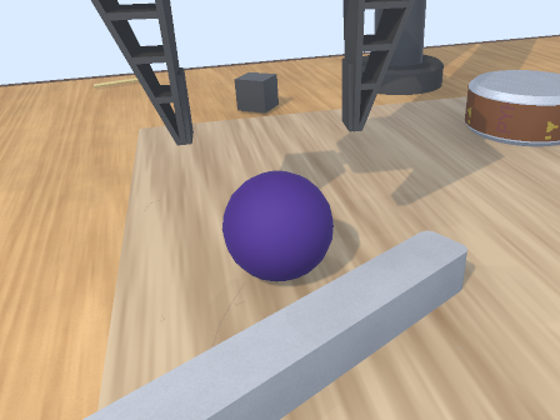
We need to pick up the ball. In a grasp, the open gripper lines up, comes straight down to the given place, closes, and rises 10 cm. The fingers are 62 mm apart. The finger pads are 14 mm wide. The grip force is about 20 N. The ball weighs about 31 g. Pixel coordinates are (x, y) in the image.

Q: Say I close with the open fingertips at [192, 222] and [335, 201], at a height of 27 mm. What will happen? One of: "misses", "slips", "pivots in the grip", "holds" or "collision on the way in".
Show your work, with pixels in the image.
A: Way in: clear.
The fingers overlap it by 19 mm from their tips.
Width at the pads: 44 mm
Once gripped, the pads press on it about 10° from head-on.
Weight: about 31 g
Center of mass: [278, 226], 7 mm horizontally from the middle of where it's gripped
The pads can hold that.
Answer: holds
